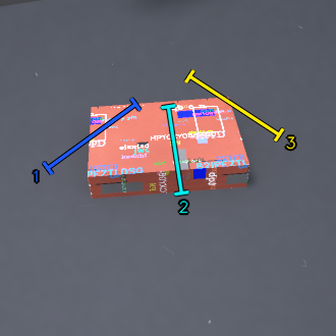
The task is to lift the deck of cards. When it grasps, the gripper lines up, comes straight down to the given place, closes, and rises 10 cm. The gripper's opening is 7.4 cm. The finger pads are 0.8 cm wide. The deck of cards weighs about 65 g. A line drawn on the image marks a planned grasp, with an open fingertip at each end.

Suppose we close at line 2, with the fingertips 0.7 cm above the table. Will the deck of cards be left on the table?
No
